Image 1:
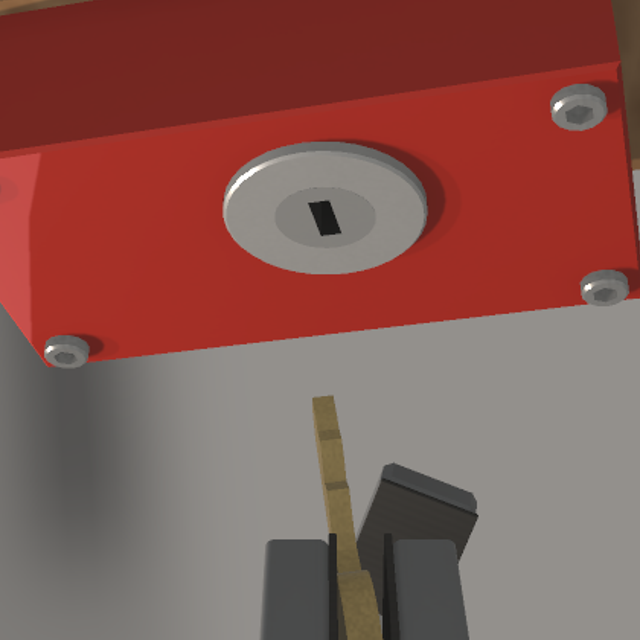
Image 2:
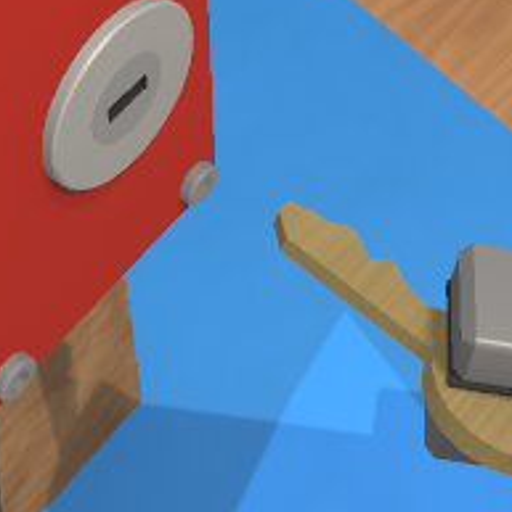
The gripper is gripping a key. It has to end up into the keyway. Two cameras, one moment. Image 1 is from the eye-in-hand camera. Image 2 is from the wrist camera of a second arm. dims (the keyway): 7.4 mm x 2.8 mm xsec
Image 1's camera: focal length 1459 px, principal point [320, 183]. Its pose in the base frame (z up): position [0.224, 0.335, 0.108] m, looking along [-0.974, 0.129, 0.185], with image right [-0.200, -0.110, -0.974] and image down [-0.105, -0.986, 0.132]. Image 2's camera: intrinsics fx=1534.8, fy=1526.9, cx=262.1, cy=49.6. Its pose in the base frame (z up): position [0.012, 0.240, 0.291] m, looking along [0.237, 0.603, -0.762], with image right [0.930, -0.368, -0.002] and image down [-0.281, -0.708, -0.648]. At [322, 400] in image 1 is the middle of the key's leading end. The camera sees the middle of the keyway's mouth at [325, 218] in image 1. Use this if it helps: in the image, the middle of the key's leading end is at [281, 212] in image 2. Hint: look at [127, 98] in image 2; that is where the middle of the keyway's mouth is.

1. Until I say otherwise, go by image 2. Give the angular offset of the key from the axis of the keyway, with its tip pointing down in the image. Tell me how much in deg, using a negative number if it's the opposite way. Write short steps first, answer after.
Tip at [281, 212]
20 mm back along its center line: [420, 319]
If it were straight, that would be at [427, 302]
The difference has a component of 17.9 px down in the image
At about 9.06 px/mm, that's 17.9 / 9.06 = 2.0 mm
Its tail end leans asin(2.0 / 20) = 6° that way, so its tip points up in the image
Answer: -6
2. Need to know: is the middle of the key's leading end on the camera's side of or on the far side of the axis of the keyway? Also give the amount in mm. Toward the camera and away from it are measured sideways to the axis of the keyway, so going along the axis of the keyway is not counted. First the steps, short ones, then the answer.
Image 2: tip at [281, 212], keyway at [127, 98]
Image 1: tip at [322, 400], keyway at [325, 218]
Let g be the gap along the axis, d the offset away from image 2's camera, and s the offset downward in image 2
s ≈ 2.0 mm
In image 2 it looks 21.9 mm out along the axis: 0.9 g + 0.44 d = 21.9
In image 1 it looks 22.0 mm out along the axis: 0.8 g - 0.41 d + 0.44 s = 22.0
Solving: g = 25.3 mm, d = -2.1 mm
Answer: 2.1 mm to the camera's side
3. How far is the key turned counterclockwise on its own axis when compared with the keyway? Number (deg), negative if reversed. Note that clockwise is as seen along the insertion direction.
-13
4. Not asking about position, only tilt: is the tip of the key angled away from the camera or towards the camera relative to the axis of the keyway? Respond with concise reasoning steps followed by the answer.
If it were straight, the key would be seen about 71° from end-on
It's seen about 77° from end-on
Its tail end leans 77 - 71 = 6° away from the camera, so its tip points towards the camera
Answer: Towards
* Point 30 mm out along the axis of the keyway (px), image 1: [322, 423]
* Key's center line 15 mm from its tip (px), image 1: [339, 515]
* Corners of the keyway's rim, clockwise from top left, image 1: [307, 202], [329, 199], [341, 233], [320, 236]
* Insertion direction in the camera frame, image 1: [0.01, -0.79, 0.62]
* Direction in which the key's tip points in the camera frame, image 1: [-0.13, -0.78, 0.61]
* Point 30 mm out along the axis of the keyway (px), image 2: [327, 220]
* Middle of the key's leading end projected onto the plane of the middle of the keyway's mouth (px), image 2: [112, 108]
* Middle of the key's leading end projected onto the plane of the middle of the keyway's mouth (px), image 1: [324, 230]
